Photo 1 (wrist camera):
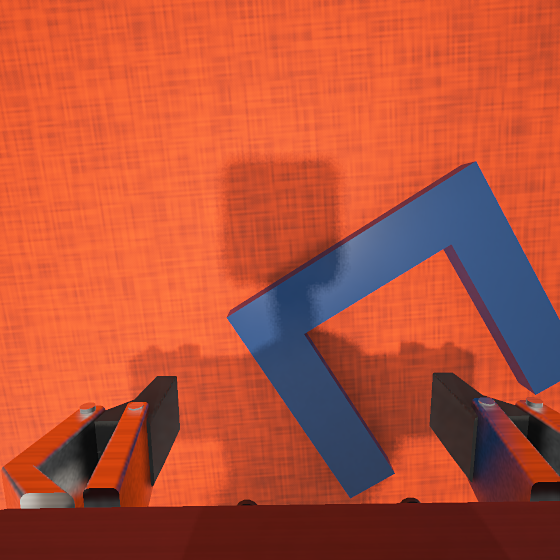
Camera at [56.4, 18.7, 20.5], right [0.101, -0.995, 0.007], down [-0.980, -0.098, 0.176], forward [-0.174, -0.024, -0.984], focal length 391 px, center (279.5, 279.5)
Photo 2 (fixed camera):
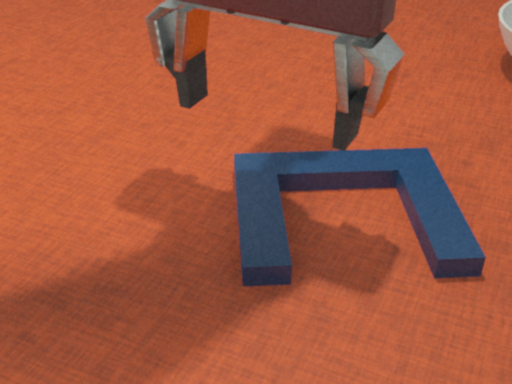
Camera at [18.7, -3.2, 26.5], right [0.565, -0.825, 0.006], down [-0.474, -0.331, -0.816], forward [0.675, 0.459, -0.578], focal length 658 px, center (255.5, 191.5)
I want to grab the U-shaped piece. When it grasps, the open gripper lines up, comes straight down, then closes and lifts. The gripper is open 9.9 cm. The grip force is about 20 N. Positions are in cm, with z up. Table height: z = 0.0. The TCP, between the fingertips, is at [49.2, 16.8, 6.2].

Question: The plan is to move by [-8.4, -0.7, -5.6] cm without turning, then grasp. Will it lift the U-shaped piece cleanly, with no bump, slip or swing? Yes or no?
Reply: No

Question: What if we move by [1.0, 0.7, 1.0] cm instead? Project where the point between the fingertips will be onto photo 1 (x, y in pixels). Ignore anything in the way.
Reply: [290, 389]

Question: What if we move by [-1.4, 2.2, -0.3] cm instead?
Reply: [247, 424]
